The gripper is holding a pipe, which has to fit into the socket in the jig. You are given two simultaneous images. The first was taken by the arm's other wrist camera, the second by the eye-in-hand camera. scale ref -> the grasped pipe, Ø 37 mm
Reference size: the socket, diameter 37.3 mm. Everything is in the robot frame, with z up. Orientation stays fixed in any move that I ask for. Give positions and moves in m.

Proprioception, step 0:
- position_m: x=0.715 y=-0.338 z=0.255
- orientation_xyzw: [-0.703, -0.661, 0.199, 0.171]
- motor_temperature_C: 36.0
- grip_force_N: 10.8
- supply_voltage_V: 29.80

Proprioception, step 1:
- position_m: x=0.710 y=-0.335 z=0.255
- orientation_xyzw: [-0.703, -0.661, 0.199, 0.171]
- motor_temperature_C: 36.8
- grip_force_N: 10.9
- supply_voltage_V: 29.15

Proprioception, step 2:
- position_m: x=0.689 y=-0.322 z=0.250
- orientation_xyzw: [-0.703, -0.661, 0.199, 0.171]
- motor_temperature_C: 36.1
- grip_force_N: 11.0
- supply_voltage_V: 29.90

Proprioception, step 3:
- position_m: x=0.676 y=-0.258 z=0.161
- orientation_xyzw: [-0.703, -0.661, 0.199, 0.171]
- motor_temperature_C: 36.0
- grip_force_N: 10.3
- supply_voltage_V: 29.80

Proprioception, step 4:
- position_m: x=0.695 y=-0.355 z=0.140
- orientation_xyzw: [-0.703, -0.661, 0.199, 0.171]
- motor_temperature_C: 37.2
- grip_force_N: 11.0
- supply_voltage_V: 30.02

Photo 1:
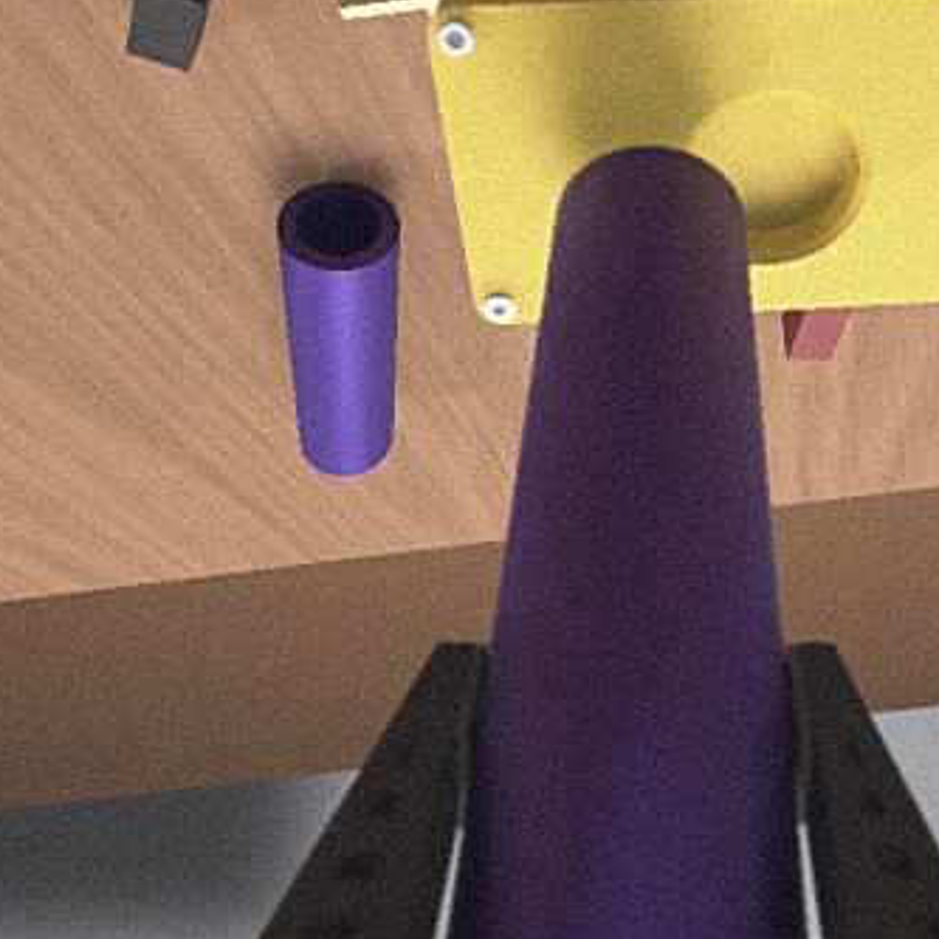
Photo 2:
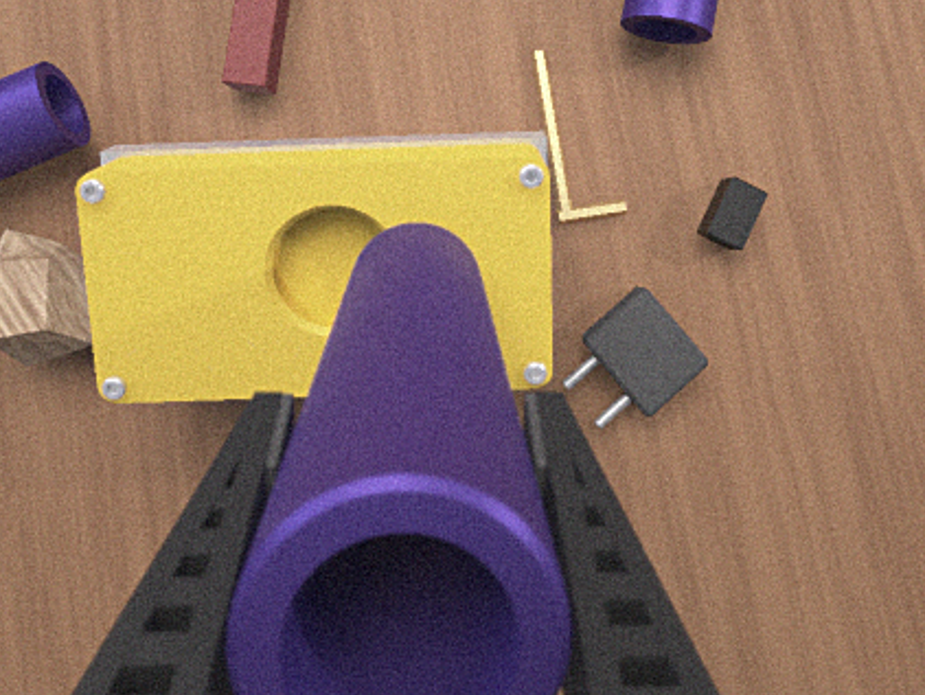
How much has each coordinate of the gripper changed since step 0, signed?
x=-0.020 y=-0.017 z=-0.115

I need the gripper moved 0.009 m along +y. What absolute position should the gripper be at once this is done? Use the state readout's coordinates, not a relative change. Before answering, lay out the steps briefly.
Now at x=0.695 y=-0.355 z=0.140
Move by x=0.000 y=0.009 z=0.000
x: 0.695 + 0.000 = 0.695
y: -0.355 + 0.009 = -0.346
z: 0.140 + 0.000 = 0.140
Answer: x=0.695 y=-0.346 z=0.140
